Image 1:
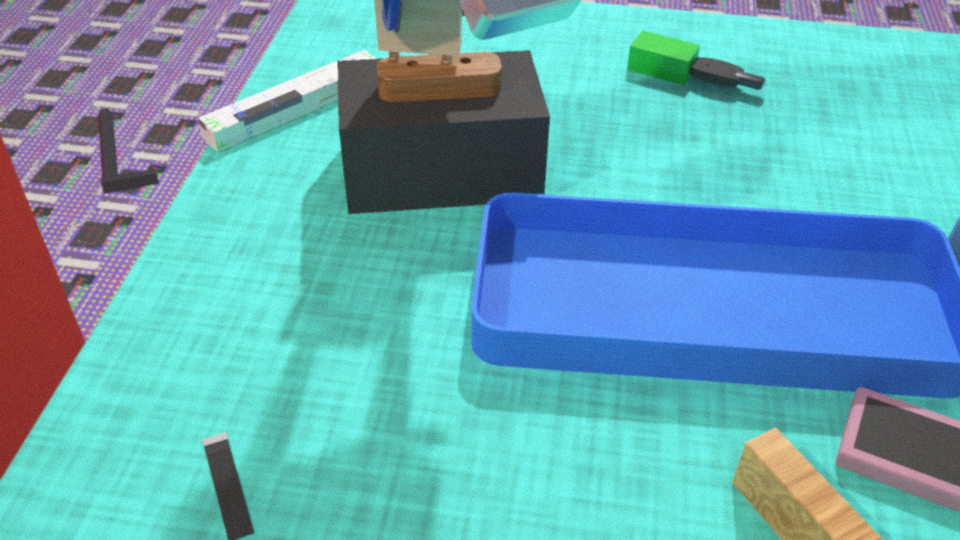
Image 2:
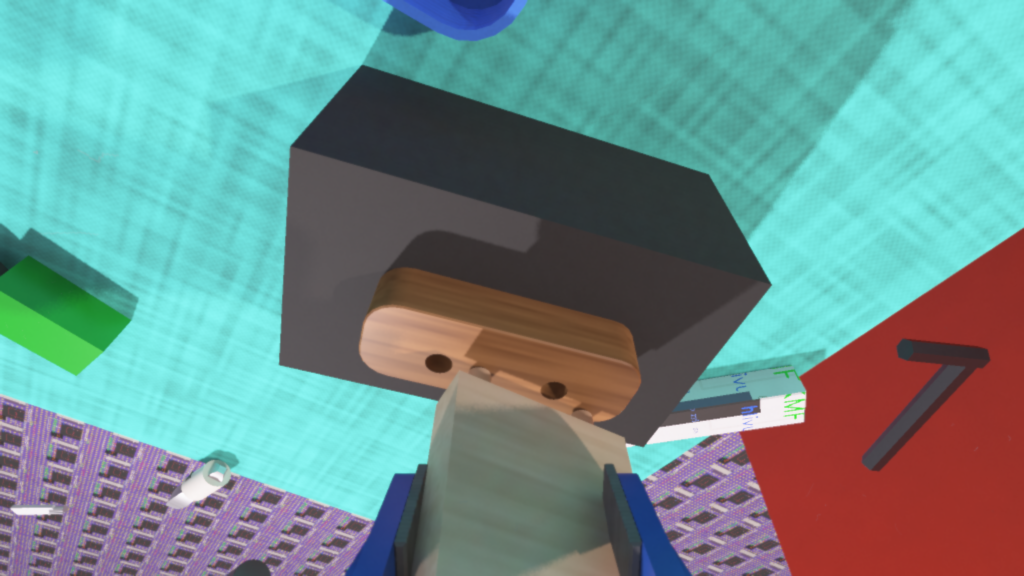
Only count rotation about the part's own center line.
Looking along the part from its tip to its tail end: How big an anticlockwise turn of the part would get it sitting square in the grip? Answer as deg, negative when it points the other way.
-29

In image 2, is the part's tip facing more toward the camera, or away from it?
away
